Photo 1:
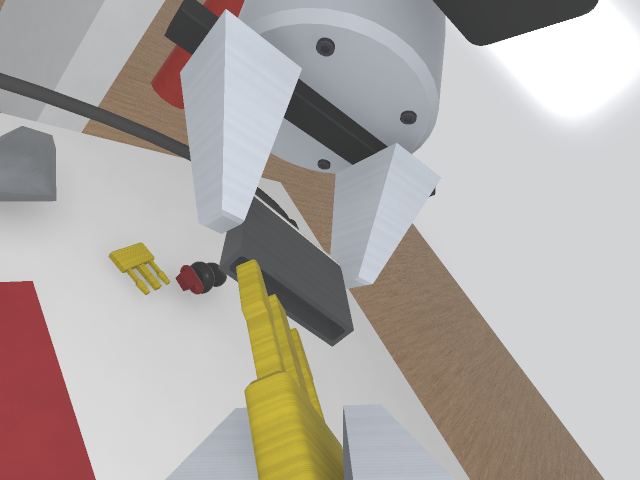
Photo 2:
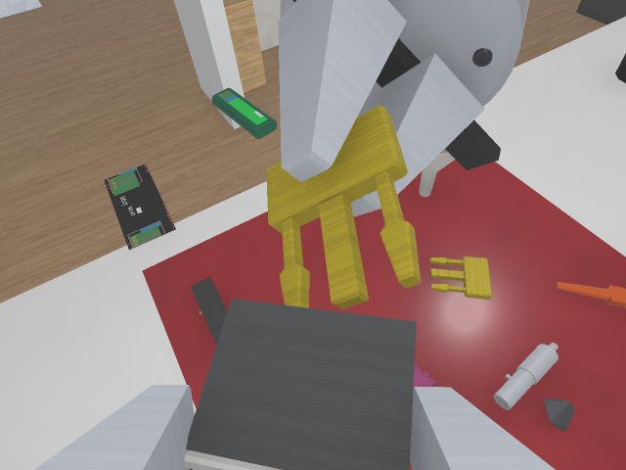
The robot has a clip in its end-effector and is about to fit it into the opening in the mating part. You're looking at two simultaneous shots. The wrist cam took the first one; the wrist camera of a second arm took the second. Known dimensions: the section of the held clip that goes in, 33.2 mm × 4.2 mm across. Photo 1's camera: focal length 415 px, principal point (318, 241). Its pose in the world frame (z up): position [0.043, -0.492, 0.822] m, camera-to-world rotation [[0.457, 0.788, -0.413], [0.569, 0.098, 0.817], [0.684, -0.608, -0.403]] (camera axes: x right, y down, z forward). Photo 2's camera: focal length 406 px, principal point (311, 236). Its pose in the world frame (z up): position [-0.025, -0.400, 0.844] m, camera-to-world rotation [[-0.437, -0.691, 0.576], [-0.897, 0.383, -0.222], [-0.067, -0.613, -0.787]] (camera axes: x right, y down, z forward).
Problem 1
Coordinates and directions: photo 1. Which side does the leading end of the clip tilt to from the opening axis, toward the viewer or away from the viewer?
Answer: Toward
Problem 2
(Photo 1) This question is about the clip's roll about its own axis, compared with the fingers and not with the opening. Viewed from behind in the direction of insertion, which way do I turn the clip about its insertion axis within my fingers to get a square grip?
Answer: Clockwise
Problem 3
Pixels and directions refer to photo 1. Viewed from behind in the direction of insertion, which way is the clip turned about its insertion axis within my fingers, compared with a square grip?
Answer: Anticlockwise
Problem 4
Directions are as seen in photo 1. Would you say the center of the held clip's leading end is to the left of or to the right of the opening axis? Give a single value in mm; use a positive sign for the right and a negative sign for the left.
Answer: -4.5
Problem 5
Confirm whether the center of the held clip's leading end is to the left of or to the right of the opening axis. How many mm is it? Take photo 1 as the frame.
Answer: Left, 4.5 mm
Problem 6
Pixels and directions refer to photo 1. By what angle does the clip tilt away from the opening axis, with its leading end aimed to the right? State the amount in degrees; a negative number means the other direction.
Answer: -12
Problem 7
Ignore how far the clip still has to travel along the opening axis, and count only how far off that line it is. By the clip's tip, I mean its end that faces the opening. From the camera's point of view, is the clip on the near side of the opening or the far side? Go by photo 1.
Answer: The near side.
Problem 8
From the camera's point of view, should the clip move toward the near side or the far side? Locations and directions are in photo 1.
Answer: Toward the far side.
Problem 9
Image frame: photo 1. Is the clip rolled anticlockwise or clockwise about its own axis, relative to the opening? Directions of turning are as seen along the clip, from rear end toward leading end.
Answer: Clockwise
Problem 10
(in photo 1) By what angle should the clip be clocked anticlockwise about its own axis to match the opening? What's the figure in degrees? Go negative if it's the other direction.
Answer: 27
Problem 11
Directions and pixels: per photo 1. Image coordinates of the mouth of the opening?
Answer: (290, 301)
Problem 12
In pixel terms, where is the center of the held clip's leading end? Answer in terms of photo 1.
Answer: (270, 304)
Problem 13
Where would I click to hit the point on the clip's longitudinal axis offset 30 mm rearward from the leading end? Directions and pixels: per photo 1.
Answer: (304, 436)
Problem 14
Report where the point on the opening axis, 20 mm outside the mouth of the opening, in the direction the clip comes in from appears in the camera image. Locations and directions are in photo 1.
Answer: (292, 368)
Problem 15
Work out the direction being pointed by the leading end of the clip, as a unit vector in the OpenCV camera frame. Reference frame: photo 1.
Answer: [-0.27, -0.65, 0.71]
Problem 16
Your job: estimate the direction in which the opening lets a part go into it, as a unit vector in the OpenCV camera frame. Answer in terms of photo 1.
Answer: [-0.07, -0.53, 0.85]
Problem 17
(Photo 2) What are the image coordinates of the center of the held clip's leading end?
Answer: (350, 303)
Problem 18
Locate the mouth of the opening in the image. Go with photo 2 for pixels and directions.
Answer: (321, 317)
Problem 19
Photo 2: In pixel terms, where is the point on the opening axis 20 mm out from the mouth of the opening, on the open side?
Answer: (336, 235)
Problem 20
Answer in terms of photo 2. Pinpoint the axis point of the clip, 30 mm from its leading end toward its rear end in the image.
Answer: (332, 192)
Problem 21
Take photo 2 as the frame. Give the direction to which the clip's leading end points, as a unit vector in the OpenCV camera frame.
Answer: [0.09, 0.83, -0.56]
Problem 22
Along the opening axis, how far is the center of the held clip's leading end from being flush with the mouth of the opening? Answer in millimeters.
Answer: 4.2 mm
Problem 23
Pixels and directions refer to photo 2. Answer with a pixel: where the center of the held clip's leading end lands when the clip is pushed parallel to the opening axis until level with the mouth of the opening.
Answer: (347, 322)
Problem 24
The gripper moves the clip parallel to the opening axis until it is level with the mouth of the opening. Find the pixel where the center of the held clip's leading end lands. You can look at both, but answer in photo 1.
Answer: (271, 292)
